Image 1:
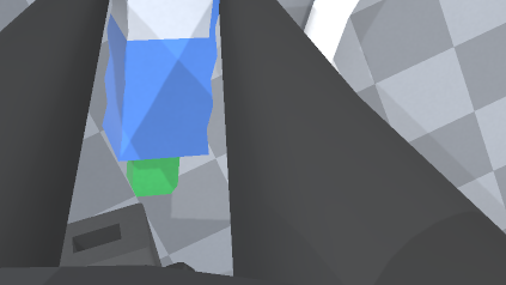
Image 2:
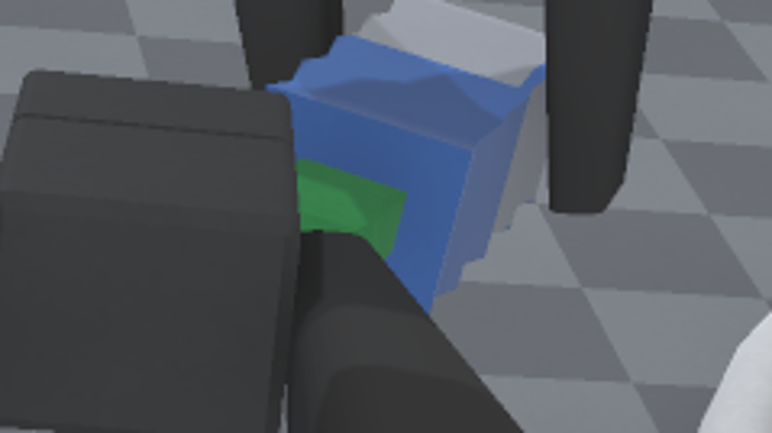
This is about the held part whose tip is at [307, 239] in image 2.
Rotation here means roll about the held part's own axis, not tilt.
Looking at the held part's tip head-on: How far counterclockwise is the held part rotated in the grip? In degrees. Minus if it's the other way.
-16
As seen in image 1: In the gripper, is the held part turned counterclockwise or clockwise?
counterclockwise
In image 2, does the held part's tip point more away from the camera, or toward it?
toward
